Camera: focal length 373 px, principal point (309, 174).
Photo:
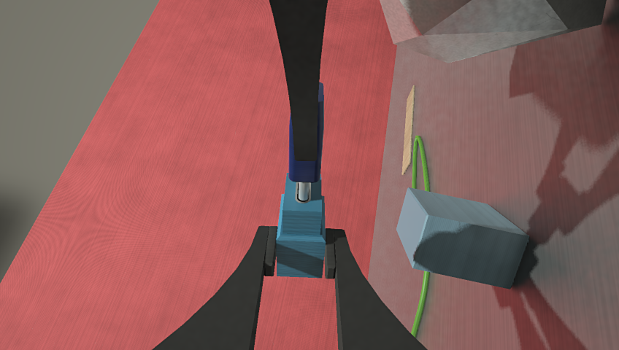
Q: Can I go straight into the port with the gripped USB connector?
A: Yes. It's lined up and straight, so slide it straight in.
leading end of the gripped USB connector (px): (303, 190)
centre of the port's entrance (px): (303, 191)
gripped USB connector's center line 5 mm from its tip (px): (304, 175)
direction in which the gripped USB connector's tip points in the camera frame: [-0.04, 0.80, 0.59]
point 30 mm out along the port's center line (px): (308, 80)
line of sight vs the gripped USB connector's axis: 51°
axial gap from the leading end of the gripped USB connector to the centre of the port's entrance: 0 mm
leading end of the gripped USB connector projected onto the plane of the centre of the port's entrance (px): (303, 191)
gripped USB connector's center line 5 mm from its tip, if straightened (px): (304, 175)
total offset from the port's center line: 0 mm
